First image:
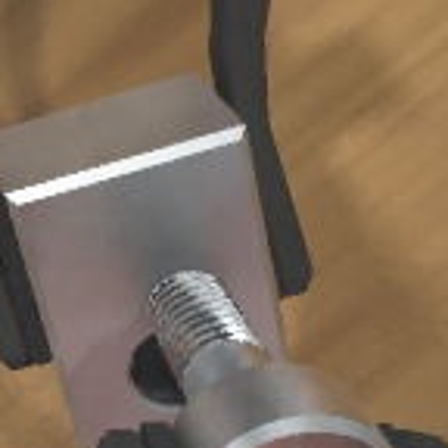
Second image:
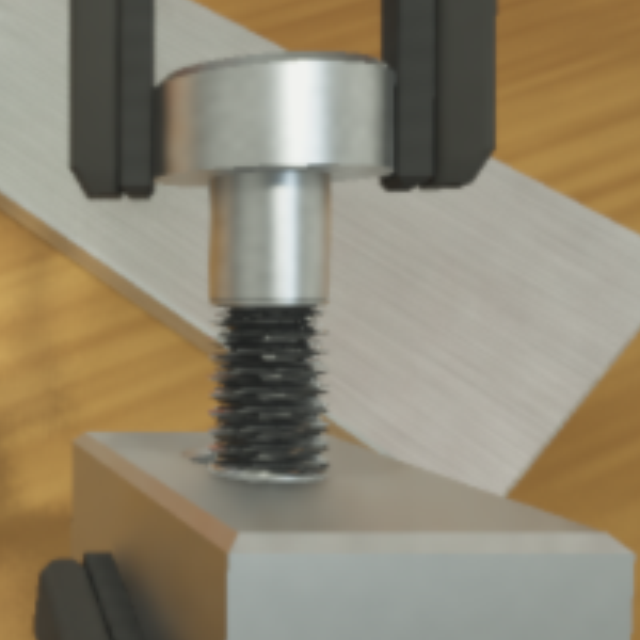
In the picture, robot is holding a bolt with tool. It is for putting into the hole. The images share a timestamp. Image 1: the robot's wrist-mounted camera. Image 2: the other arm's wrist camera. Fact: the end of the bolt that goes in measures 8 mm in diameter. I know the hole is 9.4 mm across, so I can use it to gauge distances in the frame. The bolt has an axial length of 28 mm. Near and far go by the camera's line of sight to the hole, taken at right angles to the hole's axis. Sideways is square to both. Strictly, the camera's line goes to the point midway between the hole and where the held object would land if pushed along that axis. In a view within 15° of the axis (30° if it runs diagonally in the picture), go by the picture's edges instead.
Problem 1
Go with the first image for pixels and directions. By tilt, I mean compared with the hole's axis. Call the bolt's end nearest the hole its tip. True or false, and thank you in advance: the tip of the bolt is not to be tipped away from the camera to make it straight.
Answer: False
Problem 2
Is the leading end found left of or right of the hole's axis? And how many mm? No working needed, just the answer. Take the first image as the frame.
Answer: Right, 3.5 mm
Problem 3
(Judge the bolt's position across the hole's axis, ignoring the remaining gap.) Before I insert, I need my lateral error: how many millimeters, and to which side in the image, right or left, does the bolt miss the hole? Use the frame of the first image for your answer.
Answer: 3.5 mm, right
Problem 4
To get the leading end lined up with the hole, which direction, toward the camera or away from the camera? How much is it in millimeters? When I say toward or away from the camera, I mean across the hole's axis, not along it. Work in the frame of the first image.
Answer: Away, 6.7 mm
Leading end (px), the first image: (187, 304)
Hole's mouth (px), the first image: (180, 369)
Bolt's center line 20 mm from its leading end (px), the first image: (262, 439)
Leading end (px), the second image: (267, 473)
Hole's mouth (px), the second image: (253, 458)
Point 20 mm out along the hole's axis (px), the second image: (260, 192)
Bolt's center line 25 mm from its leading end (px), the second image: (269, 109)
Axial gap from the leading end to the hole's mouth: 0.3 mm
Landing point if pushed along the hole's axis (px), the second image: (267, 478)
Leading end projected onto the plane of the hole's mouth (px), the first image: (186, 302)
